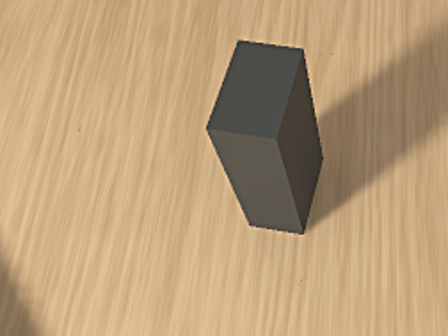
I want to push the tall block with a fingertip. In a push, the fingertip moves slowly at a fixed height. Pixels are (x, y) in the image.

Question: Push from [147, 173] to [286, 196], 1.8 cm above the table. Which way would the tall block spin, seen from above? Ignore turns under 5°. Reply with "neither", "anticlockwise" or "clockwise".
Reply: anticlockwise

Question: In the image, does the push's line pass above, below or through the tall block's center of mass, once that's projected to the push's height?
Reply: Below it

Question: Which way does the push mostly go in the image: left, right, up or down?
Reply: right
